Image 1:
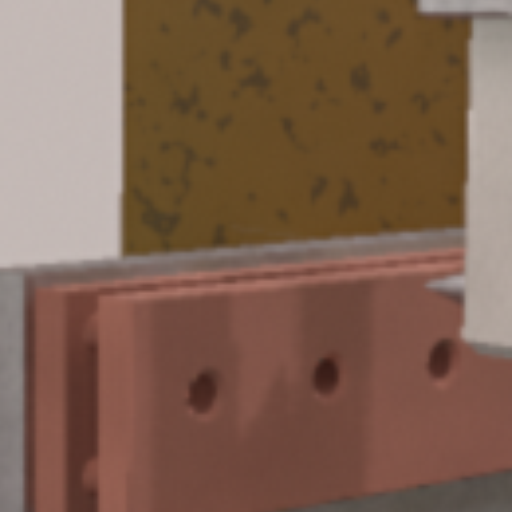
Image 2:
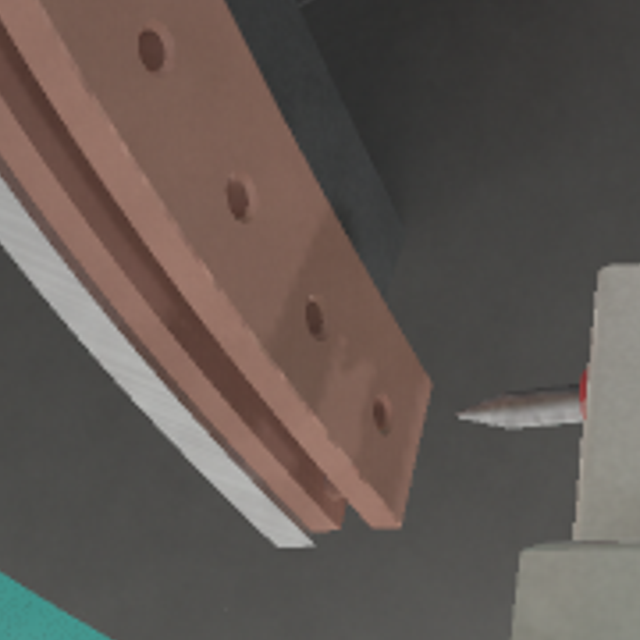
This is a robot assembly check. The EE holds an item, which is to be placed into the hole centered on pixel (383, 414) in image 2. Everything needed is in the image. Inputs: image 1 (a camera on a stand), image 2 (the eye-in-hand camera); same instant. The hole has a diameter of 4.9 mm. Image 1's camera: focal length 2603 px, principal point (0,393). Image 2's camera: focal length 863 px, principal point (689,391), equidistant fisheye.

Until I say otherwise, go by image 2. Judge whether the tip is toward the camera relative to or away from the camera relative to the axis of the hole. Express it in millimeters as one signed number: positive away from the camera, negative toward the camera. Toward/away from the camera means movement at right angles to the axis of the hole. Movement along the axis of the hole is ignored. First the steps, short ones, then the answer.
Image 2: tip at (458,415), hole at (383,414)
Image 1: tip at (427,285), hole at (207,395)
Let g be the gap along the axis, d the offset away from image 2's camera, and s the offset downward in image 2
s ≈ 1.2 mm
In image 2 it looks 9.2 mm out along the axis: 0.89 g + 0.46 d = 9.2
In image 1 it looks 23.8 mm out along the axis: 0.71 g - 0.44 d - 0.55 s = 23.8
Solving: g = 21.3 mm, d = -21.2 mm
=> -21.2

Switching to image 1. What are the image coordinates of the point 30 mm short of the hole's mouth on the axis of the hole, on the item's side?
(392,425)

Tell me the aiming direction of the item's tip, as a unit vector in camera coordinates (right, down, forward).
[-0.64, -0.11, 0.76]

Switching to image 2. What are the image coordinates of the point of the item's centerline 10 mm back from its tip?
(534,407)

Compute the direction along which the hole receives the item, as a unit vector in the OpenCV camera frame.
[-0.99, 0.10, 0.13]

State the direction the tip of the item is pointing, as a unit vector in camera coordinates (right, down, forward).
[-0.99, 0.10, 0.13]

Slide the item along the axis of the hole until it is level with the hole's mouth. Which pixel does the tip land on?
(313,429)

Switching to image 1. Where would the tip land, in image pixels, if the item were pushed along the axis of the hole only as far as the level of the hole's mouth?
(297,271)
